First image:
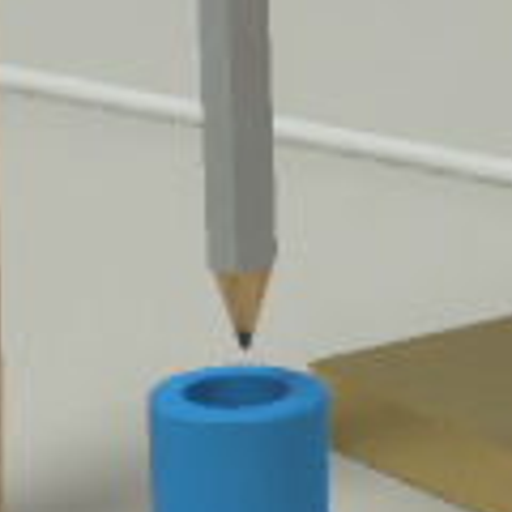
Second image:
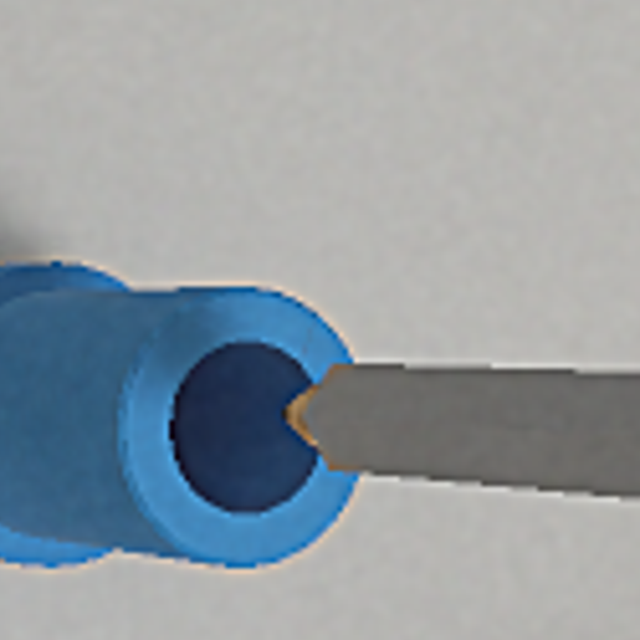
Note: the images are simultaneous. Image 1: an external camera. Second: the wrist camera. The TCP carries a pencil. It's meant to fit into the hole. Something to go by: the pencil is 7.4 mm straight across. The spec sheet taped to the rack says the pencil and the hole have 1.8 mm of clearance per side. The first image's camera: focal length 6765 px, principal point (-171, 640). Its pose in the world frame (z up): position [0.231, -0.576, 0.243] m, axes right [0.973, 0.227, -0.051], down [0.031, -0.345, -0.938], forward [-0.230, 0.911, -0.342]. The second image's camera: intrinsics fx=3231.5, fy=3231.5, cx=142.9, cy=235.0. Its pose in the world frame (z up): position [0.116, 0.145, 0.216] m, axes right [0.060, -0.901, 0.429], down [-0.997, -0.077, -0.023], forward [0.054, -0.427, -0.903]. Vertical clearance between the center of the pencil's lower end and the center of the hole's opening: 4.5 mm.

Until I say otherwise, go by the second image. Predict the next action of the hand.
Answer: It's lined up and straight, so guide it straight in.
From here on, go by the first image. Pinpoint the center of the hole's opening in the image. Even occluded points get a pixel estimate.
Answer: (236, 391)
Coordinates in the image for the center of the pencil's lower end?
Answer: (244, 348)
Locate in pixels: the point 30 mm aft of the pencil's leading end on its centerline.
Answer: (235, 54)
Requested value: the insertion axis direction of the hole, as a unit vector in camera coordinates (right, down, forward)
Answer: [0.05, 0.94, 0.34]
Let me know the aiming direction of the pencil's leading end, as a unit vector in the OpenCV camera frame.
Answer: [0.05, 0.94, 0.34]
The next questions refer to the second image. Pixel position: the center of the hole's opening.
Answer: (247, 427)
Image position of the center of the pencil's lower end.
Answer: (287, 413)
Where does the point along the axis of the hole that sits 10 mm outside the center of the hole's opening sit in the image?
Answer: (324, 432)
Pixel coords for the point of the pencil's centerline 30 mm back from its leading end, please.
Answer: (551, 429)
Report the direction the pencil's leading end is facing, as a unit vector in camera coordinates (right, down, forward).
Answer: [-0.43, 0.02, 0.90]
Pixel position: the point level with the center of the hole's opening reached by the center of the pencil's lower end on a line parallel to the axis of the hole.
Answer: (253, 411)
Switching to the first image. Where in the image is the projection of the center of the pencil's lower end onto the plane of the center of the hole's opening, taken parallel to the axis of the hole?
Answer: (246, 392)
